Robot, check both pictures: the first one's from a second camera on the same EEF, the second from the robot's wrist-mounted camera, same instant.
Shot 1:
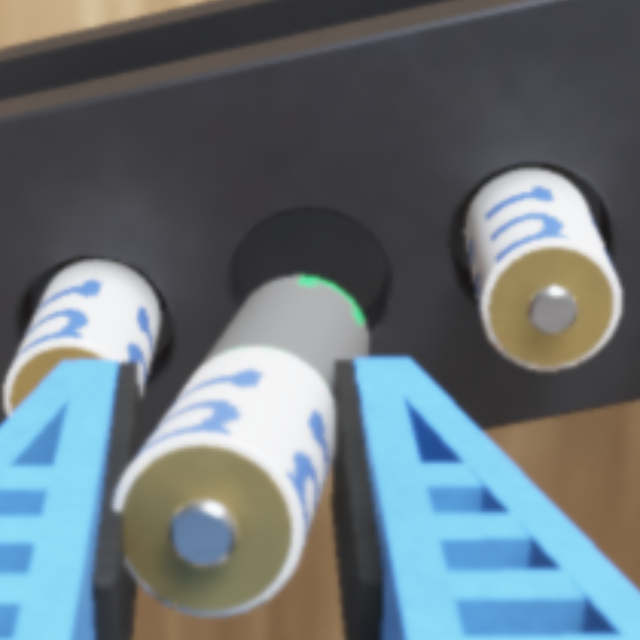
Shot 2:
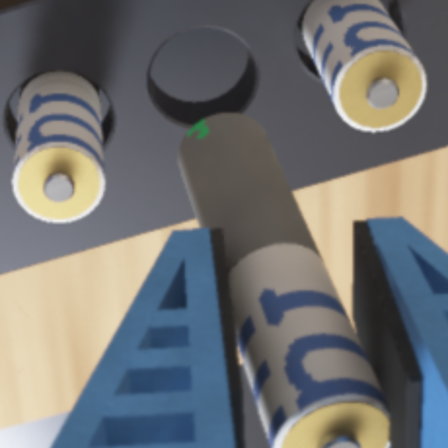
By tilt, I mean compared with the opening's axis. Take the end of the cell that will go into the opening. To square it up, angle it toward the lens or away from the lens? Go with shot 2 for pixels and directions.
Away from the lens
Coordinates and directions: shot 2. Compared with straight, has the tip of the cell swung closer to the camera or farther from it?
closer
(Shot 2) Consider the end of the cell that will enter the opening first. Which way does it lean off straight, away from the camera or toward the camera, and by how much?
Toward the camera, 8°
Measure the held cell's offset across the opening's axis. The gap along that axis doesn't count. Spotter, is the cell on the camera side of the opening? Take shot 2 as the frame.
No
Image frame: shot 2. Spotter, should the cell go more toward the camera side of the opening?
Yes
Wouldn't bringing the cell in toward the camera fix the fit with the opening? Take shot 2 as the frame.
Yes
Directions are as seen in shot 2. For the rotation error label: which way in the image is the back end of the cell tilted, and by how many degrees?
Right, 4°
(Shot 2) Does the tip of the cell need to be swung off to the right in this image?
Yes.
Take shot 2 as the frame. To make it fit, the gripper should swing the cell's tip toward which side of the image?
Right
